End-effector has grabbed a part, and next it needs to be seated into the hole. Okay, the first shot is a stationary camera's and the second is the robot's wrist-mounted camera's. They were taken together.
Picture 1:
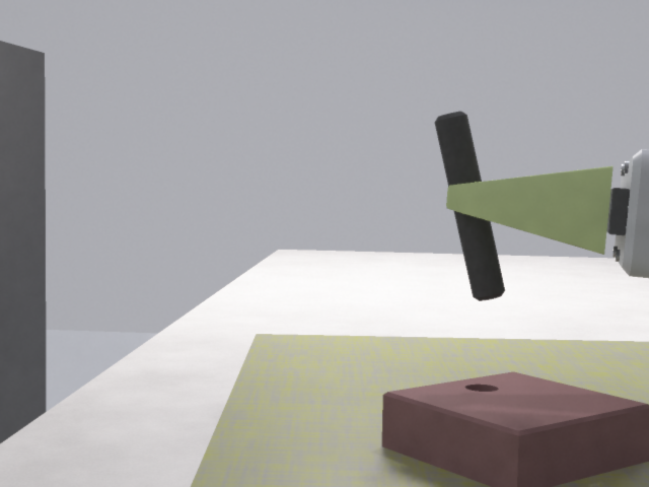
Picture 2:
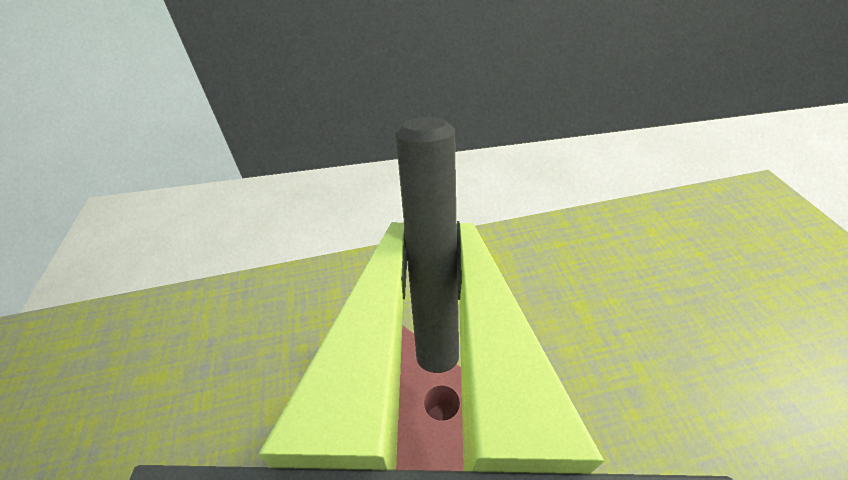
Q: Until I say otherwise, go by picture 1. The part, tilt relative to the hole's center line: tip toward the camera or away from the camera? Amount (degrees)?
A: 0°

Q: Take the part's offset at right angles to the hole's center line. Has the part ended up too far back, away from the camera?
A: No

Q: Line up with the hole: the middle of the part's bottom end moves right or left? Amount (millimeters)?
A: Left, 2.3 mm

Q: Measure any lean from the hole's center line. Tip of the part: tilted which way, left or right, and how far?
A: 14° to the right

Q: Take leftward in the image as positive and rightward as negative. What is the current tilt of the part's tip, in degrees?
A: -14°
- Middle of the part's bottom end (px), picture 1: (490, 298)
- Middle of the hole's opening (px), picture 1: (481, 387)
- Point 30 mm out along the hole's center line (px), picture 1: (483, 318)
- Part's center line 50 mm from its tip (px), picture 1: (464, 182)
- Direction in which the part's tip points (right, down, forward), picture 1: [0.22, 0.98, 0.04]
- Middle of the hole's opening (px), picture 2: (441, 402)
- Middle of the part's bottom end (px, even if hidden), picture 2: (437, 360)
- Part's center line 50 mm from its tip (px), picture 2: (430, 231)
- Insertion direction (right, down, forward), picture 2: [0.05, 0.69, 0.72]
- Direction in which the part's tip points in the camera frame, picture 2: [0.06, 0.84, 0.54]
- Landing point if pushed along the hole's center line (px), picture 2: (440, 408)
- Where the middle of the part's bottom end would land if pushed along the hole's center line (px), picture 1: (487, 388)

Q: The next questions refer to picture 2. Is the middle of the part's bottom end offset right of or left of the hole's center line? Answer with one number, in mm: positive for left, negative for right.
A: 0.6
